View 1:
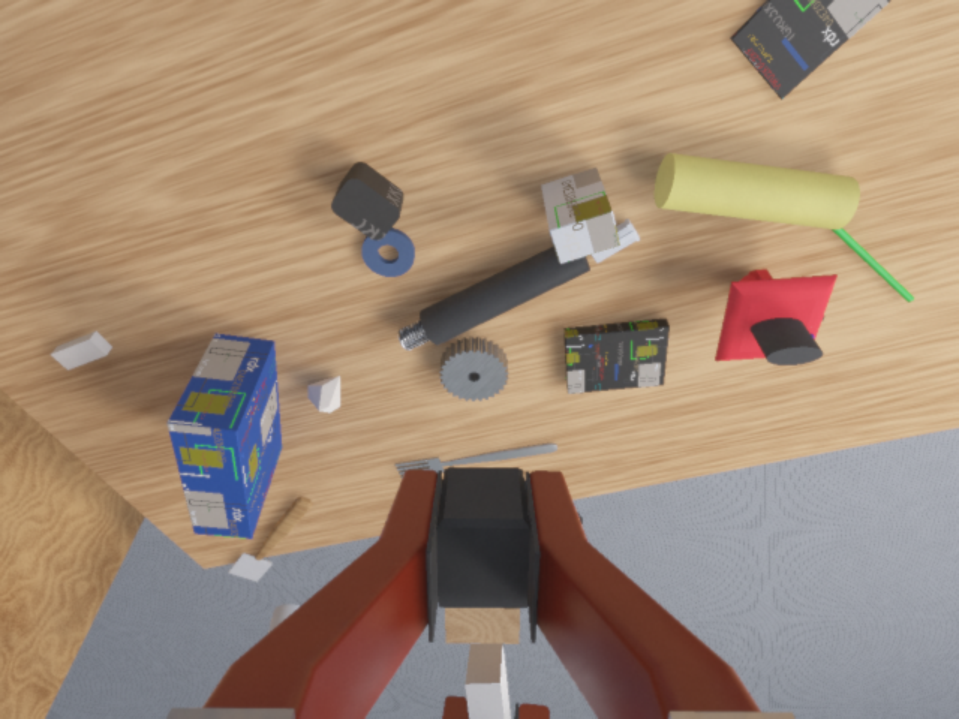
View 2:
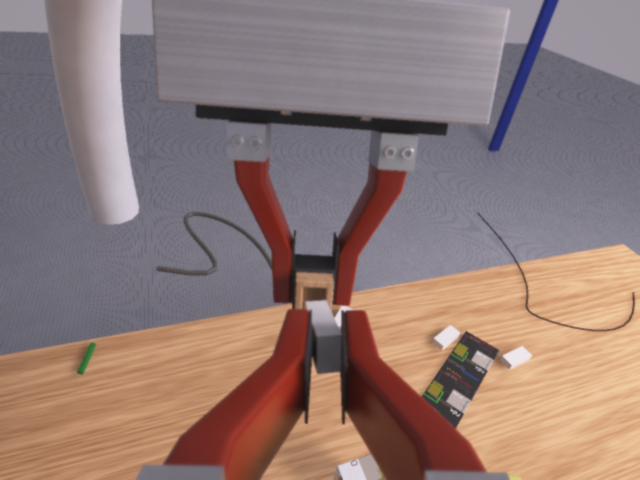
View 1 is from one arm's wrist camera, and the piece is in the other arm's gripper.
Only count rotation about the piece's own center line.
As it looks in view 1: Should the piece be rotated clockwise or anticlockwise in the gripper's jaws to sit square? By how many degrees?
Anticlockwise, 1 degree

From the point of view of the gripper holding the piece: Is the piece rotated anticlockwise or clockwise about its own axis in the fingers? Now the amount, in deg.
Anticlockwise, 1 degree
